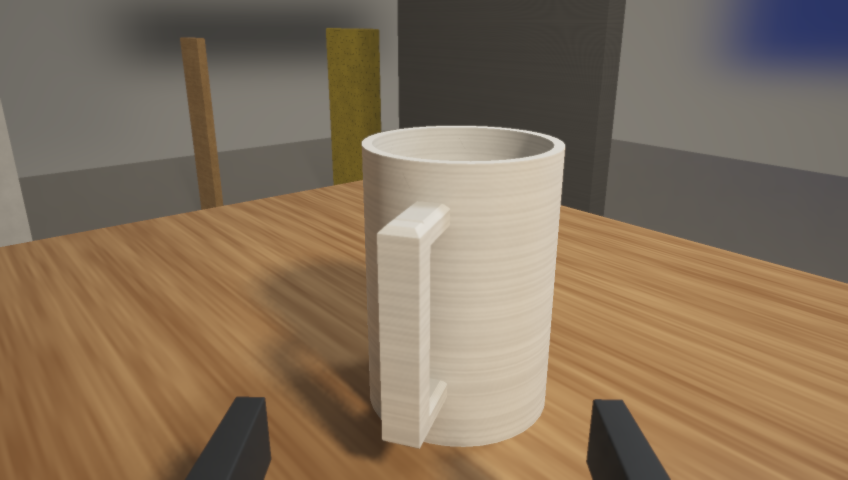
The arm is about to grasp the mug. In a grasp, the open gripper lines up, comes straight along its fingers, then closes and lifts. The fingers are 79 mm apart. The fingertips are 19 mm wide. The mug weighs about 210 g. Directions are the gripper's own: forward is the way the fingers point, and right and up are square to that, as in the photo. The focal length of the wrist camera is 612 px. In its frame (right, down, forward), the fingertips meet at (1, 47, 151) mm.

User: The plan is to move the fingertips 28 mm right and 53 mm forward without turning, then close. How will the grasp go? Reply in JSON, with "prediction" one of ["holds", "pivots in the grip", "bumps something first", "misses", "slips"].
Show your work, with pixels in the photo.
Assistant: Open fingertips: (395, 330) and (637, 331)
Their height above the table: 44 mm
Way in: a finger hits the mug at (390, 398).
Answer: {"prediction": "bumps something first"}

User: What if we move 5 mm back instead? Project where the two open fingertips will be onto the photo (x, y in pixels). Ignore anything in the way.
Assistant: (263, 443) and (594, 445)

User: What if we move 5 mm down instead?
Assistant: (270, 446) and (587, 449)

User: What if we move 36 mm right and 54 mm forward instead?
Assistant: (417, 327) and (657, 328)

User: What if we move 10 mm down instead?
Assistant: (271, 461) and (585, 464)

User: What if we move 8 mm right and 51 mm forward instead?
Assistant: (333, 332) and (577, 334)

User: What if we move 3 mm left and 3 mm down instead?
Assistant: (257, 439) and (575, 442)
